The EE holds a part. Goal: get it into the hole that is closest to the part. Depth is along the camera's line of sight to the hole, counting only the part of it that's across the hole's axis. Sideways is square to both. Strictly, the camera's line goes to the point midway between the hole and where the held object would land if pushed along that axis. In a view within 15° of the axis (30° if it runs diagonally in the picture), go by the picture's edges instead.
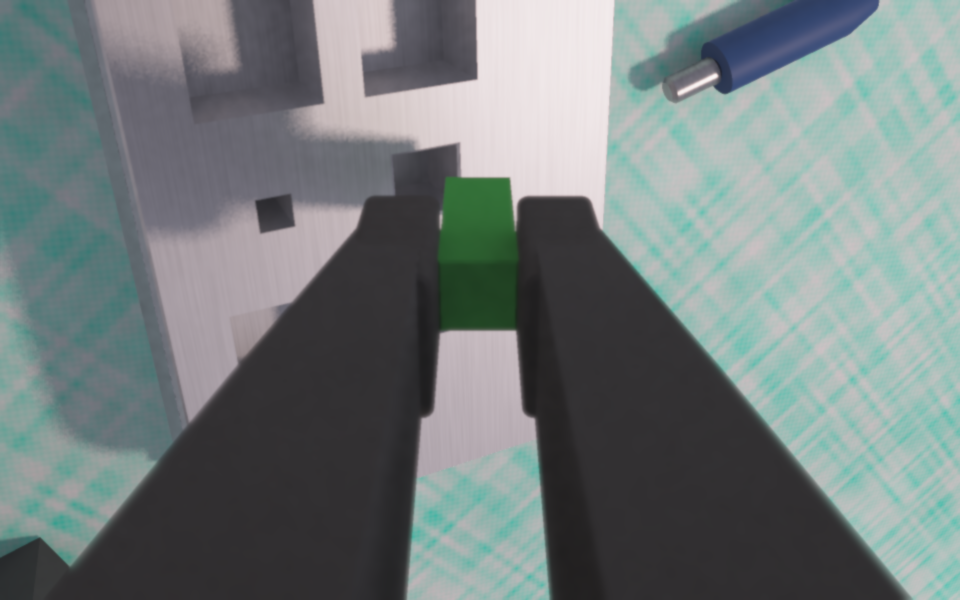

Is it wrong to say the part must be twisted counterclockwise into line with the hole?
No
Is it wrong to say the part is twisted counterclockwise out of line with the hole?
Yes
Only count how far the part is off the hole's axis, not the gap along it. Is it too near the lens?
No
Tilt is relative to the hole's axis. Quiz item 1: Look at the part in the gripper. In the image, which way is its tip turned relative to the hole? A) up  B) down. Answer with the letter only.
A
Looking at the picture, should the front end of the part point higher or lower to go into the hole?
lower
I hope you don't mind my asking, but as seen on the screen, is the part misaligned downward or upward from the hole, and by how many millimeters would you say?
Upward, 2.3 mm
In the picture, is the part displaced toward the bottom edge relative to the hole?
No
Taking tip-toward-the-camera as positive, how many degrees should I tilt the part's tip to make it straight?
20 degrees
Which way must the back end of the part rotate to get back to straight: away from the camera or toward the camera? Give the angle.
Away from the camera, 20°
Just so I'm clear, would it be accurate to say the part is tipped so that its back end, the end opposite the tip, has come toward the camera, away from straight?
Yes
